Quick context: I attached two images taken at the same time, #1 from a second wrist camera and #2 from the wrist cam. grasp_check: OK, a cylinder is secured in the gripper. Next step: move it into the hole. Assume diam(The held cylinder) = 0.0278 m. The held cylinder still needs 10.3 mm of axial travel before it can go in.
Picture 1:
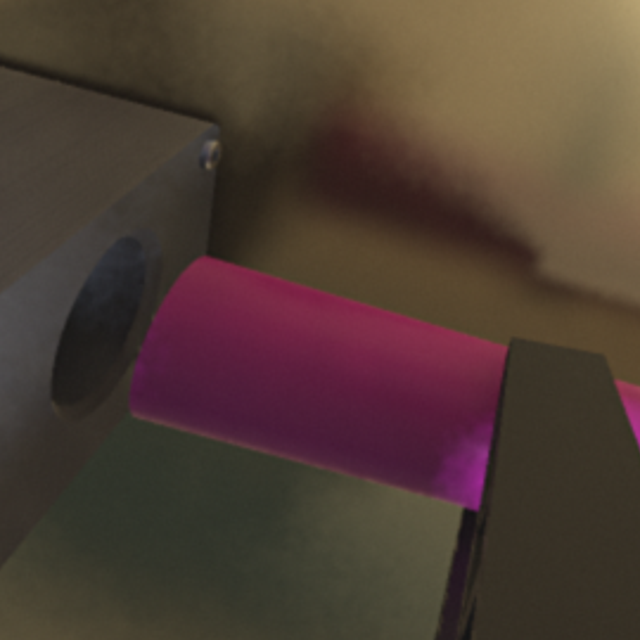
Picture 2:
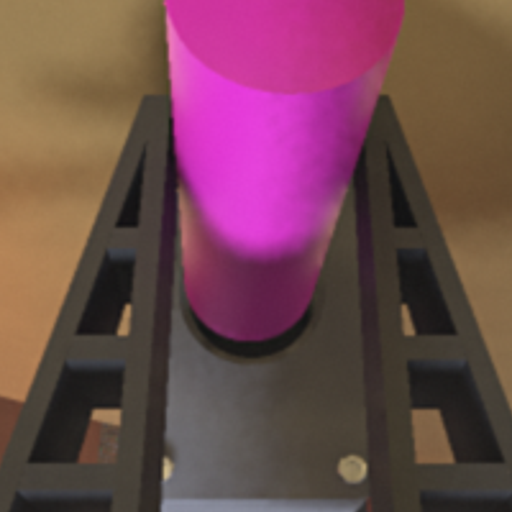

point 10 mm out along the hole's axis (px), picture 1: (173,337)
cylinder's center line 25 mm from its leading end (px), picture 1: (321,377)
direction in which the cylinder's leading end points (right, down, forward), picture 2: [-0.06, 0.47, 0.88]
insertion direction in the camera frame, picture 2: [0.00, 0.47, 0.88]
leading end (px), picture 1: (175,335)
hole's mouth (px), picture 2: (252,291)
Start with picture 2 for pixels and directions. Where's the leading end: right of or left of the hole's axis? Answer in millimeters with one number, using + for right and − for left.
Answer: -0.5
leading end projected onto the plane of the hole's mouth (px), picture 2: (250,291)
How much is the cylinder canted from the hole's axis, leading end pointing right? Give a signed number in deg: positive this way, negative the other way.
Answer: -3.3
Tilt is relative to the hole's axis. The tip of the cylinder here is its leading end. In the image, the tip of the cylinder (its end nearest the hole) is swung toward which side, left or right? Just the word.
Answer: left
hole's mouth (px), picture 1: (112,322)
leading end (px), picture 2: (249,276)
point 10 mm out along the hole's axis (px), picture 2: (251,277)
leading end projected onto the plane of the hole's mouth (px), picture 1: (112,320)
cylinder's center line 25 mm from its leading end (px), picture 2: (254,234)
